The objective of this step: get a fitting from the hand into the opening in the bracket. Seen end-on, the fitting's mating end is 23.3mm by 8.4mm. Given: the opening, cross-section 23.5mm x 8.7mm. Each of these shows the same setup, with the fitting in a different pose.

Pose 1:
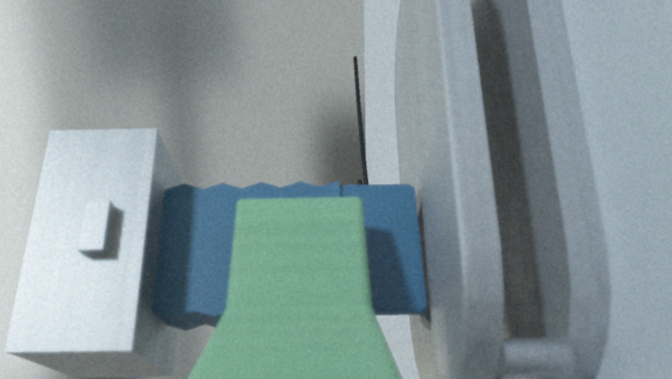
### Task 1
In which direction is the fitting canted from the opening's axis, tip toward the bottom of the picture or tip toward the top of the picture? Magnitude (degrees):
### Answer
0°
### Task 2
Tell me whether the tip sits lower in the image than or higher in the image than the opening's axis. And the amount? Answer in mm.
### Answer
higher, 1.4 mm
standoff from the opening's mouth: 1.0 mm

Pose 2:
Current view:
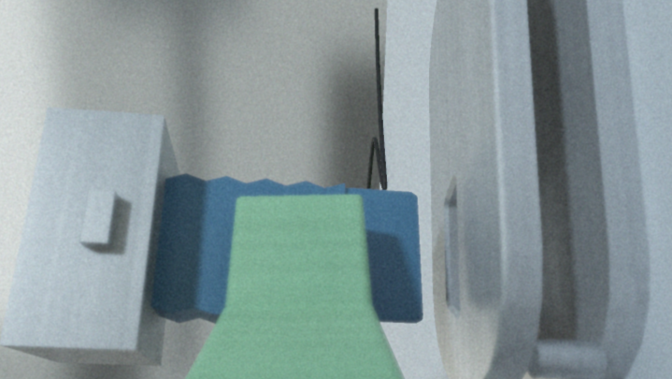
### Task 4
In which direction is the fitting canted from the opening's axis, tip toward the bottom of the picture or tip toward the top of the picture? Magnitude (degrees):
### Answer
down, 1°
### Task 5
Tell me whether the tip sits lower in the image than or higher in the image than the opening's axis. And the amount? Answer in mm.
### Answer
lower, 2.4 mm
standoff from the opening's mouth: 6.4 mm

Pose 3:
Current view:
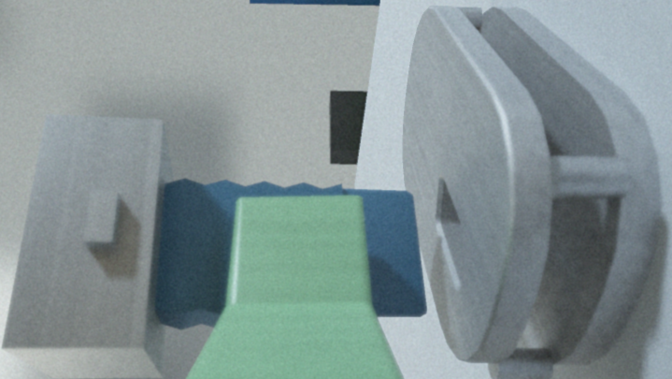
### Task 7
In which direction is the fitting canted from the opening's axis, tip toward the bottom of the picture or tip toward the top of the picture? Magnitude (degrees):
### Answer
0°
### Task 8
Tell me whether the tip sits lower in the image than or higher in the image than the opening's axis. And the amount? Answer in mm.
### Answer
lower, 4.5 mm
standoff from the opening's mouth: 5.3 mm

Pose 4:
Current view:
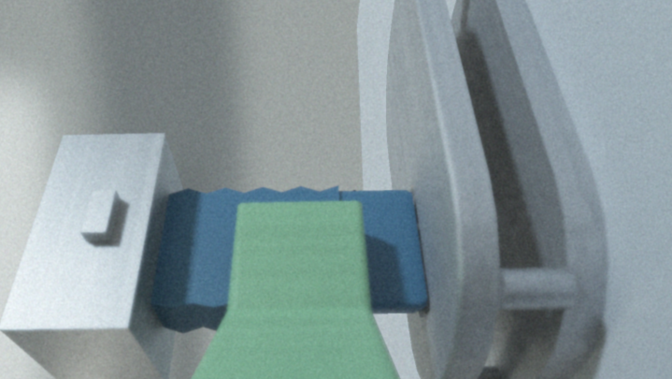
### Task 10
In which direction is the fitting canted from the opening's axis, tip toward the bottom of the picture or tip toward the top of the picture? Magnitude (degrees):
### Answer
0°
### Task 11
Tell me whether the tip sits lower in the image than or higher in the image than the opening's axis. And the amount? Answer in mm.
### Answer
0.0 mm
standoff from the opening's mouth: 0.2 mm

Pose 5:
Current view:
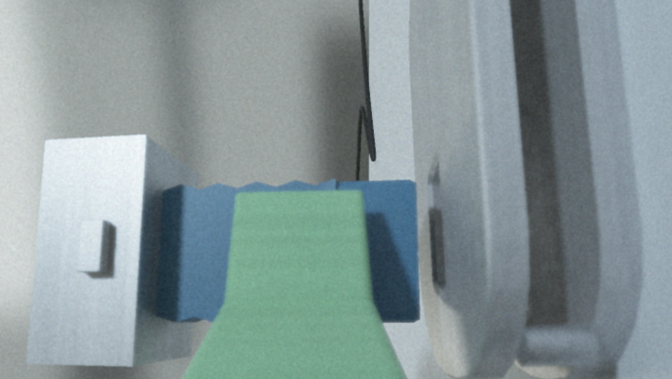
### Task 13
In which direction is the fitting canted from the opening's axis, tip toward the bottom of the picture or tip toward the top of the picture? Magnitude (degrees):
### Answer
0°
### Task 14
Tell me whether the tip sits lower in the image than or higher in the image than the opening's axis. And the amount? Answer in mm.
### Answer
lower, 3.9 mm
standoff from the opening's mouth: 3.2 mm

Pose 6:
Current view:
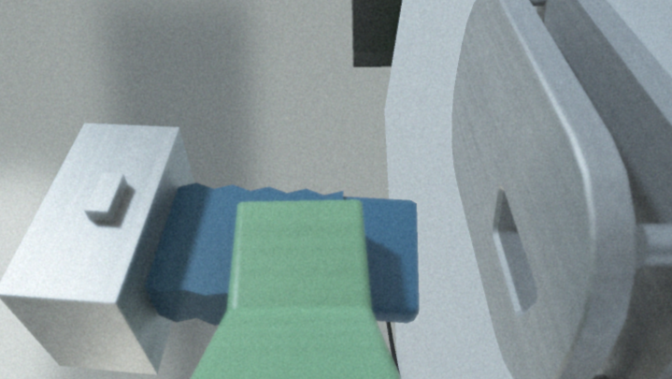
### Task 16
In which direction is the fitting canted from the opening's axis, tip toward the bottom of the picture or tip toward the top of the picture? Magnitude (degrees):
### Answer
down, 4°
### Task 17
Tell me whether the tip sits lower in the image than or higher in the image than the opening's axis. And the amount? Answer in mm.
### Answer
lower, 2.1 mm
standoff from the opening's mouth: 15.3 mm

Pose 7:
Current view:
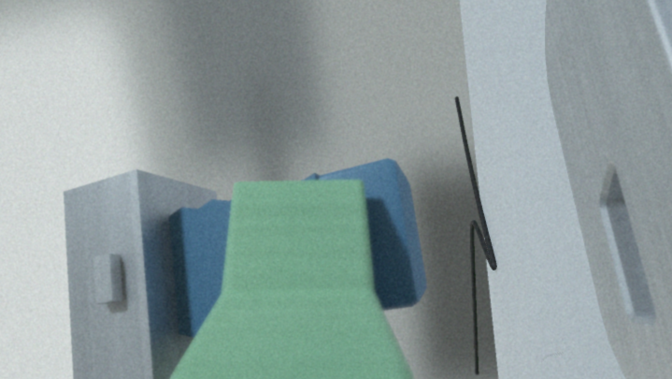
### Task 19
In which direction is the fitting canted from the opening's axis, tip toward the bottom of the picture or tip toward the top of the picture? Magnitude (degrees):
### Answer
up, 5°
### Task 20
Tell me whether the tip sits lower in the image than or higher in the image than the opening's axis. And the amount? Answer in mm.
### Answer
higher, 5.0 mm
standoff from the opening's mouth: 29.9 mm

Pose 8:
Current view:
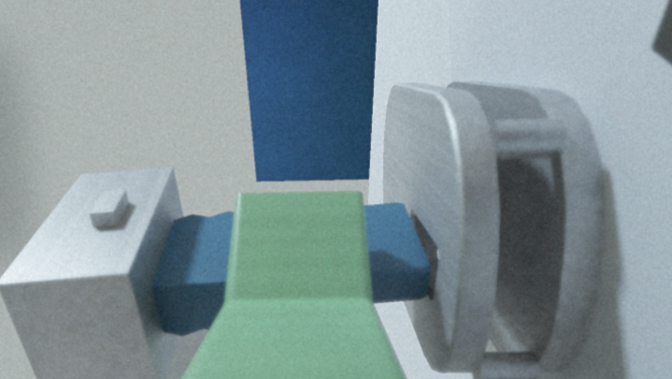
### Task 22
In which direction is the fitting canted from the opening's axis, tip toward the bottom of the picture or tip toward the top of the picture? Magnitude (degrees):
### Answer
up, 4°
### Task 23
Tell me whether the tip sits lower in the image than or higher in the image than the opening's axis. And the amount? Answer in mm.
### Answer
higher, 0.5 mm
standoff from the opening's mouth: 0.7 mm
